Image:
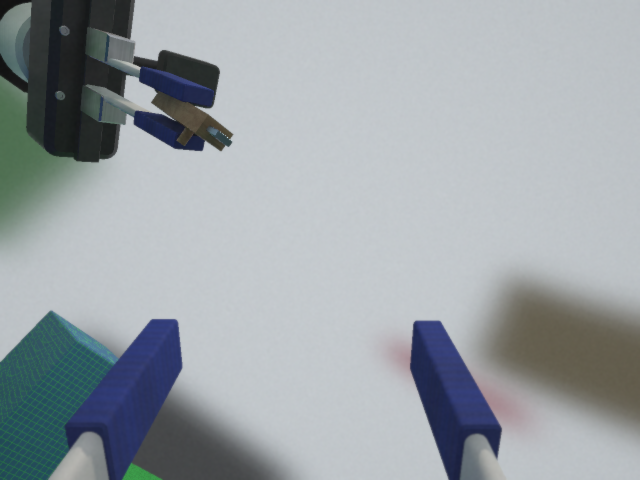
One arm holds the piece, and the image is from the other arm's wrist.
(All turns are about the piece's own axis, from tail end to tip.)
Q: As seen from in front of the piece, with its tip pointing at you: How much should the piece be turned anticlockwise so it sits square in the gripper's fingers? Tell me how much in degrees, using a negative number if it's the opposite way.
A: 26
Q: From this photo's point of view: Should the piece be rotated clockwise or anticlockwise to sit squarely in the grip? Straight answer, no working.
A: anticlockwise
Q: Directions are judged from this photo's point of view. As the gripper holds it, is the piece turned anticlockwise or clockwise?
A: clockwise
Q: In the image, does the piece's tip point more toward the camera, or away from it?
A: toward
